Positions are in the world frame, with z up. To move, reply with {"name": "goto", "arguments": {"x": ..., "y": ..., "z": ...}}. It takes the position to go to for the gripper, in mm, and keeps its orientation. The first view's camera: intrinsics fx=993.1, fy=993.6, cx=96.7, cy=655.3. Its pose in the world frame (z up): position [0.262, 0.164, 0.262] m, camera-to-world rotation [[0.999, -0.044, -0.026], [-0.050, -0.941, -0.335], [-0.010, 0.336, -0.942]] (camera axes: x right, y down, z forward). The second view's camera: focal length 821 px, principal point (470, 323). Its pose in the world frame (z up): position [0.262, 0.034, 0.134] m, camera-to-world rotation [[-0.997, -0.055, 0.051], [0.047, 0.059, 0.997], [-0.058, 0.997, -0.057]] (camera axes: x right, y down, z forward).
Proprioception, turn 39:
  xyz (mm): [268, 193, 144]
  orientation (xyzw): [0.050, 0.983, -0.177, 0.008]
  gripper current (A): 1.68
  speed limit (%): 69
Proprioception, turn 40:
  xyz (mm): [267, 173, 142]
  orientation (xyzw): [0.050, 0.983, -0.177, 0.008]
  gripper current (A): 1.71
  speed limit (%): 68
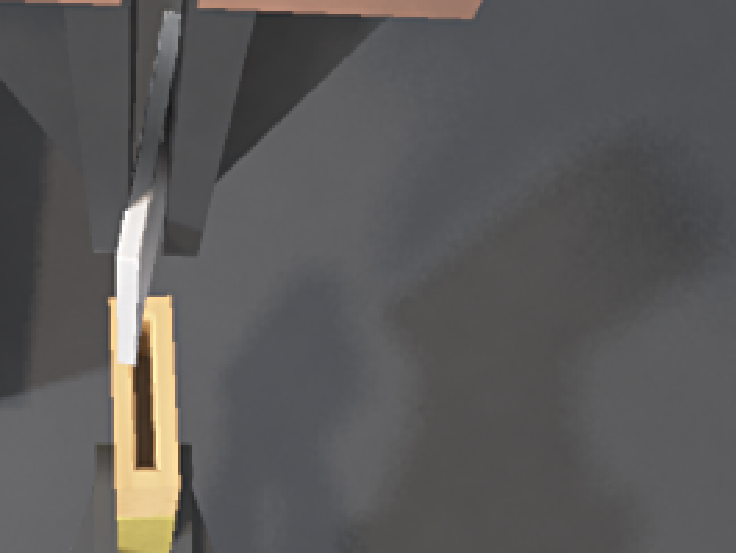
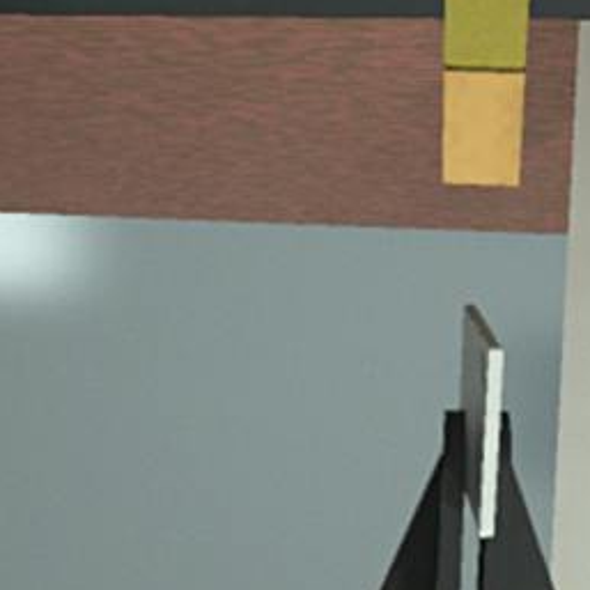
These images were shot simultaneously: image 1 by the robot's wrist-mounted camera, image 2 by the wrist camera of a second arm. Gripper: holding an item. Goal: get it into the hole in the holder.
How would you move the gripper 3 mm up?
{"name": "goto", "arguments": {"x": 267, "y": 173, "z": 145}}
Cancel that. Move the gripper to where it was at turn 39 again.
{"name": "goto", "arguments": {"x": 268, "y": 193, "z": 144}}
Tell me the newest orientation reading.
[0.050, 0.983, -0.177, 0.008]
